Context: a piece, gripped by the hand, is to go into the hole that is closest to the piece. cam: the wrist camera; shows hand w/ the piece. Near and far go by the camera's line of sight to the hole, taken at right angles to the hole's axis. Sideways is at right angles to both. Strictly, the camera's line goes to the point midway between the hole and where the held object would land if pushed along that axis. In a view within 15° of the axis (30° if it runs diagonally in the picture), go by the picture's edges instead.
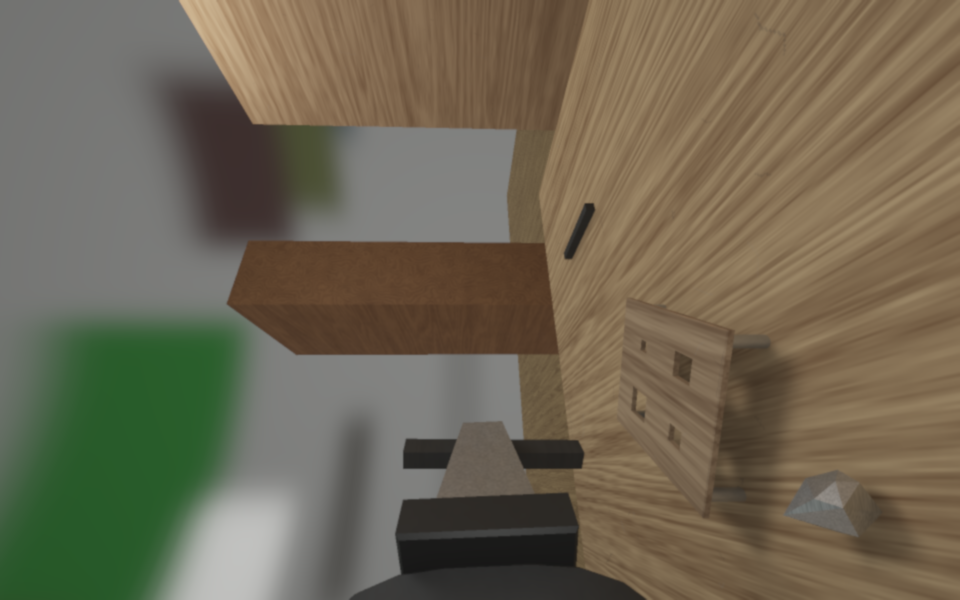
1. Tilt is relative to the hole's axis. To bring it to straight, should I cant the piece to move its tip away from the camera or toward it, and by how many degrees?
Tip toward the camera, 2°
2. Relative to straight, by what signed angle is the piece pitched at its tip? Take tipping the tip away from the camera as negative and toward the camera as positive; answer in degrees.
-2°
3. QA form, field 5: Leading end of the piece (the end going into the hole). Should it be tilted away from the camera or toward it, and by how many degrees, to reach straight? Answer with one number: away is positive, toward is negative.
-2°
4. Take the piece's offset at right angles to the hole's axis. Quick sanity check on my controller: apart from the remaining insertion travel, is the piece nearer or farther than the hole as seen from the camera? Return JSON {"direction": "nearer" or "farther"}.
{"direction": "nearer"}
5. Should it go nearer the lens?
No
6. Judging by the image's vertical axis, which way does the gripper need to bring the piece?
Up
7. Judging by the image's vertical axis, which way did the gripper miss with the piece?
Down
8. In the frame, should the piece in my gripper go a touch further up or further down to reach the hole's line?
up
